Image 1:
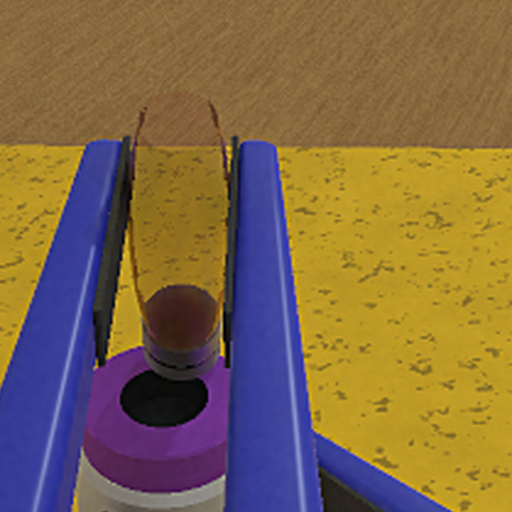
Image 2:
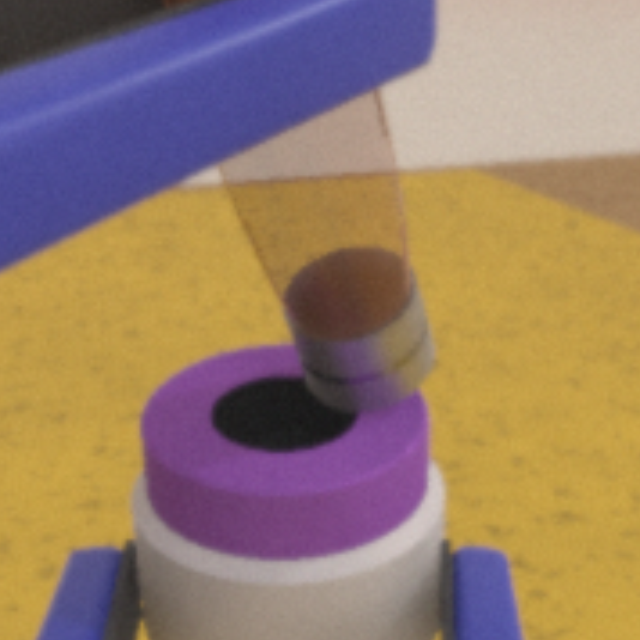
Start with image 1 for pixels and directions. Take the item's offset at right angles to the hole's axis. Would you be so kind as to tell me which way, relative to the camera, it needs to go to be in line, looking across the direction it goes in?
Toward the camera
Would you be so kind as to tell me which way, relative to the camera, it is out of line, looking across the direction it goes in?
Away from the camera
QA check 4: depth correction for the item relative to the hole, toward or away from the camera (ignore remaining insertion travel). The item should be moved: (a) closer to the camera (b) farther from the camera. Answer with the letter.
a
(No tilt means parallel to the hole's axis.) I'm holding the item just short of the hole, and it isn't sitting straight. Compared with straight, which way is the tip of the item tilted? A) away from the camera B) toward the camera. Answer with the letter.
A
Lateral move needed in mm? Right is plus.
-3.1 mm
